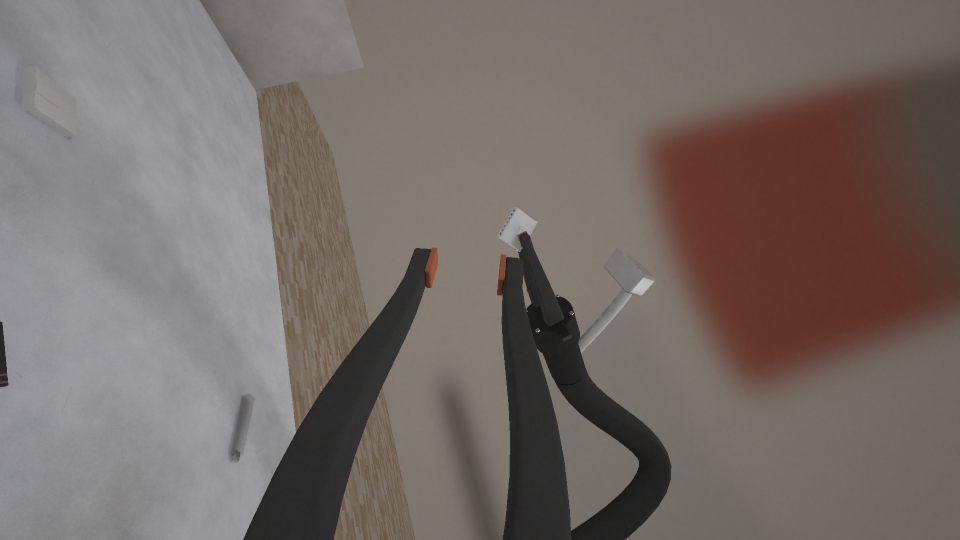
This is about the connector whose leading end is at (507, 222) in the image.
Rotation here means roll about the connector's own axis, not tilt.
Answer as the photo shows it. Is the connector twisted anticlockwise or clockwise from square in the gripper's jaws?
anticlockwise
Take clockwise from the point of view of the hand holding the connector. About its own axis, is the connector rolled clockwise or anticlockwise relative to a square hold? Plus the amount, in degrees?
17° clockwise
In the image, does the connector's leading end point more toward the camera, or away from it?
toward
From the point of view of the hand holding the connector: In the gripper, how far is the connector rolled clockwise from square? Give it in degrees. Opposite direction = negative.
+17
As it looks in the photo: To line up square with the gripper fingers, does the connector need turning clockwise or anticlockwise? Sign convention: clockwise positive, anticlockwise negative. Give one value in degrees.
+17
